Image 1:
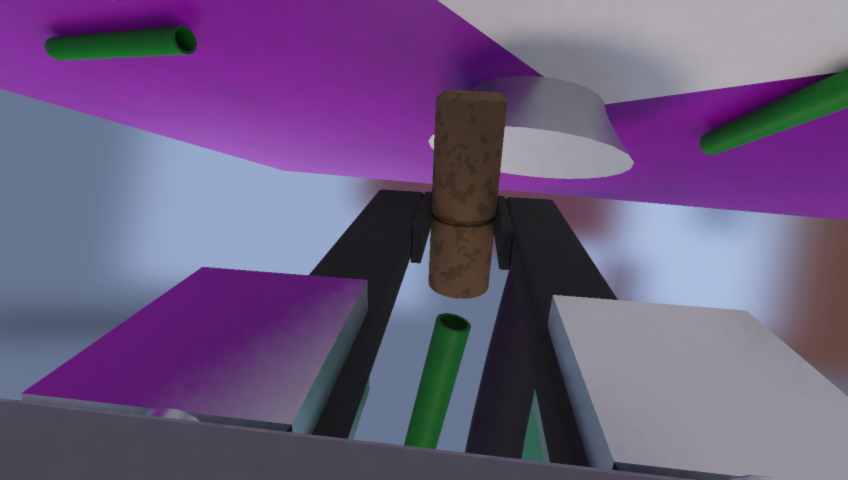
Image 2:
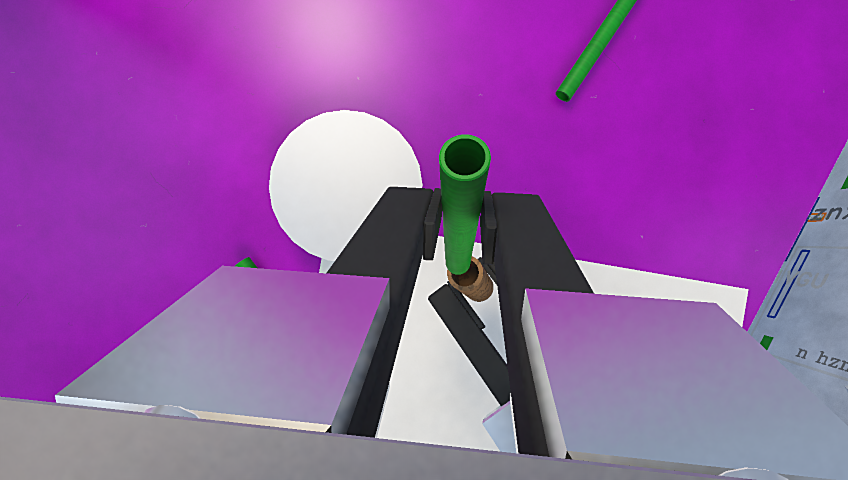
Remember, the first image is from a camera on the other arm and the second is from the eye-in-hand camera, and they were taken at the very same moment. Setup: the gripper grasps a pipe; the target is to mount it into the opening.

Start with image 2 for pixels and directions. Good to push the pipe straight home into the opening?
Not yet. Tilt the pipe's back end 11.2° to the left, pivoting on its tip. Move the pipe 2 mm toward the bottom of the picture. Then guide it straight in.
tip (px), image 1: (453, 322)
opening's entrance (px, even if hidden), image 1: (458, 283)
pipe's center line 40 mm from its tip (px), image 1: (426, 423)
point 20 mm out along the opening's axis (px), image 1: (454, 340)
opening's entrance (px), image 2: (464, 272)
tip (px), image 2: (457, 262)
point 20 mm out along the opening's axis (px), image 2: (457, 264)
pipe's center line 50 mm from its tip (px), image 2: (460, 228)
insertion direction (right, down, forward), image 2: [0.26, 0.24, 0.94]
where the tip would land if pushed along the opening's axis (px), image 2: (463, 268)
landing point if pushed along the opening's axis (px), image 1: (456, 280)
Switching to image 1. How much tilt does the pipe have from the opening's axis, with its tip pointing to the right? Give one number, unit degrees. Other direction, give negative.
10.1
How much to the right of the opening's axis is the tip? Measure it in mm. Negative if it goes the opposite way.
-1
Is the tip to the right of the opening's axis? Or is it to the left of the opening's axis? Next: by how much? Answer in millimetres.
left, 1 mm
